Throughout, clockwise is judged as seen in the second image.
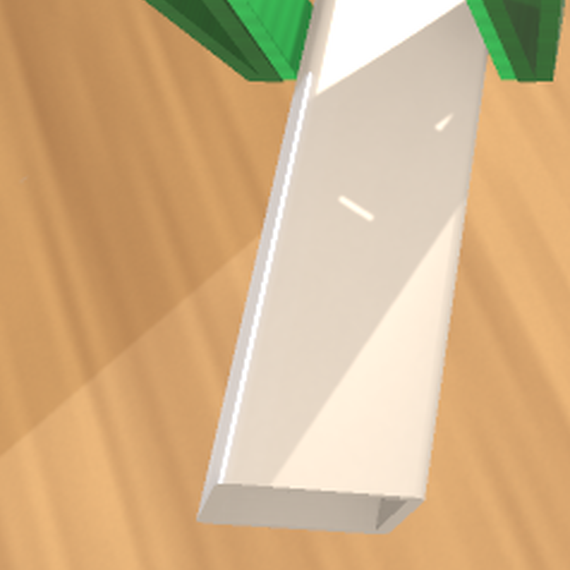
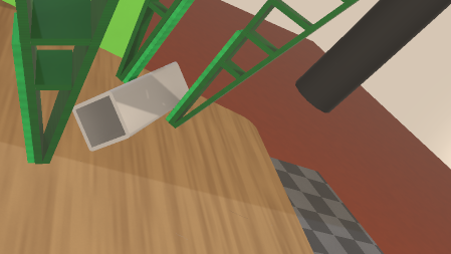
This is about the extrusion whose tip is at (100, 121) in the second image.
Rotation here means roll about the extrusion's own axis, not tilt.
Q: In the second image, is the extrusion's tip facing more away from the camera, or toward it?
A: toward
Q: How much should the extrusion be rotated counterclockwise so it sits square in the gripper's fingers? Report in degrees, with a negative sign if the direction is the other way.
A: 28.3
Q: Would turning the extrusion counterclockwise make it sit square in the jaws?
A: yes
